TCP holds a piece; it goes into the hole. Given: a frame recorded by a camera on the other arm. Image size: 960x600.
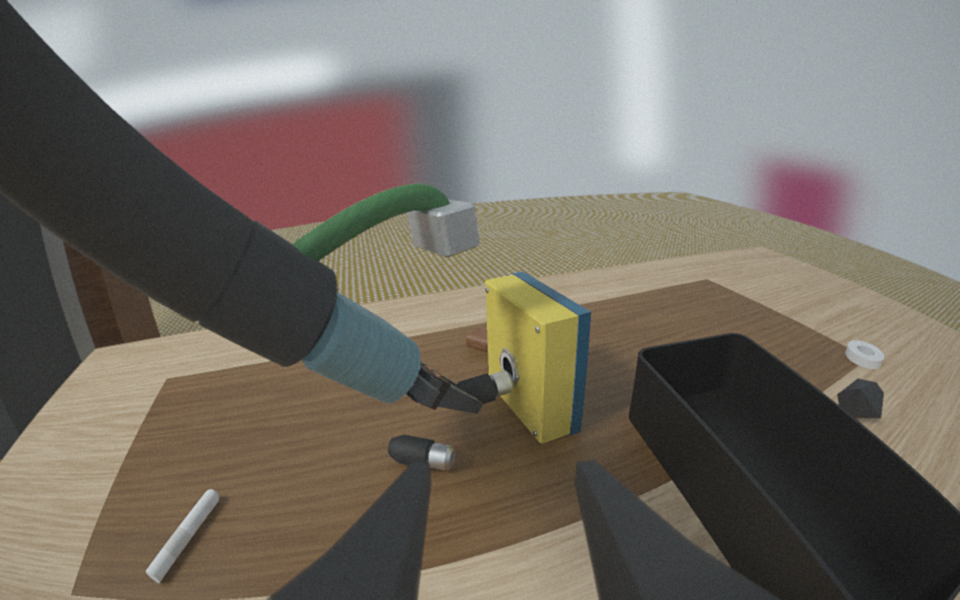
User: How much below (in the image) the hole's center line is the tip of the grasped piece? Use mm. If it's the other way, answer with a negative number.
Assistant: 8
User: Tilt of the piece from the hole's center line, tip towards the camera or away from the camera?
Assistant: towards
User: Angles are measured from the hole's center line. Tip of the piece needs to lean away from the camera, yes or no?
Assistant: Yes
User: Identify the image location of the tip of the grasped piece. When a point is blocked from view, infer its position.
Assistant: (510, 380)
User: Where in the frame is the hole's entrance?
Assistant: (507, 367)
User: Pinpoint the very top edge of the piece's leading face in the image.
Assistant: (508, 372)
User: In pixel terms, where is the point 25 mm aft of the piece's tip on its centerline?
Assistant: (474, 391)
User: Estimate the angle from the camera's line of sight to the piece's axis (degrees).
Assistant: 73°
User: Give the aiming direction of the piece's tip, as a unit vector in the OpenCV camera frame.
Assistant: [0.93, -0.24, 0.27]
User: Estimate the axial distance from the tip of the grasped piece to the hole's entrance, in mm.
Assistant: 1 mm
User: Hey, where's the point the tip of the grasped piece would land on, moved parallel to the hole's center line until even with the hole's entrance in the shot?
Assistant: (512, 380)
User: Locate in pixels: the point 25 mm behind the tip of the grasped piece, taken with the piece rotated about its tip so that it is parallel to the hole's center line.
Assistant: (475, 390)
